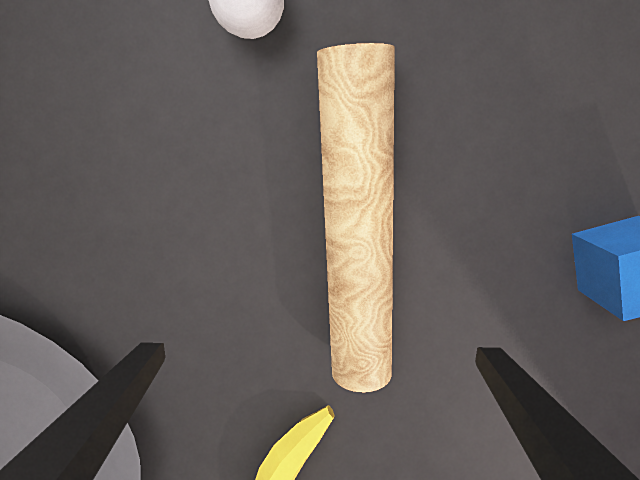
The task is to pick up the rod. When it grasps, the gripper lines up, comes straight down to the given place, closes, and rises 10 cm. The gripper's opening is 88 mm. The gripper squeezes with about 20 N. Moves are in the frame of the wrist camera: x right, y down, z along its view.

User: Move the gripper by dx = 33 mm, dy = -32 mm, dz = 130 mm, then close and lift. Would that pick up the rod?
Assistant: Yes.
